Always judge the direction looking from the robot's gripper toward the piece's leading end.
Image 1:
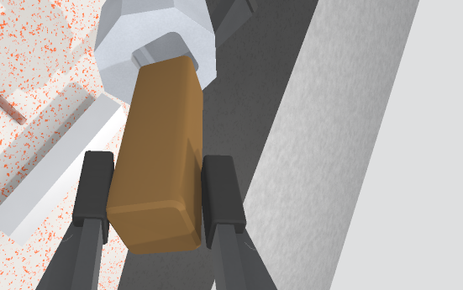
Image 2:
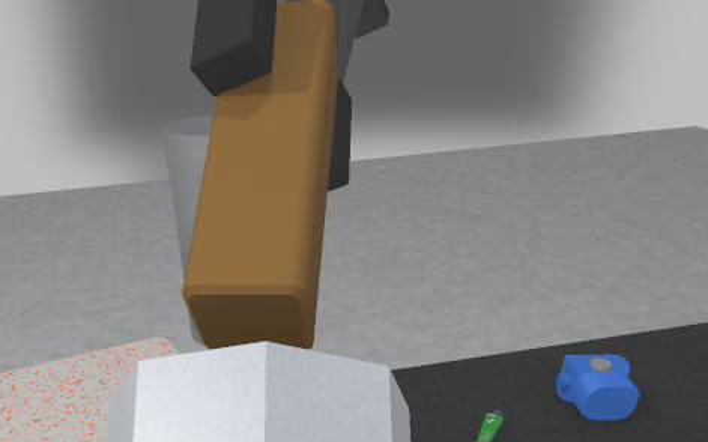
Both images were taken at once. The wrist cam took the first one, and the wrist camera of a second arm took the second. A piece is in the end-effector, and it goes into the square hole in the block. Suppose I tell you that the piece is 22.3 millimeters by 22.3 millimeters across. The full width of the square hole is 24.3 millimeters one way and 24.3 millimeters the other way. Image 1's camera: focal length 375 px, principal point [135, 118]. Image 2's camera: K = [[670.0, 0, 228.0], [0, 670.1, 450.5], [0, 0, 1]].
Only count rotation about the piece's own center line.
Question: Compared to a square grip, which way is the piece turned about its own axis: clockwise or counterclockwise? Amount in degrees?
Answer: Counterclockwise, 22°
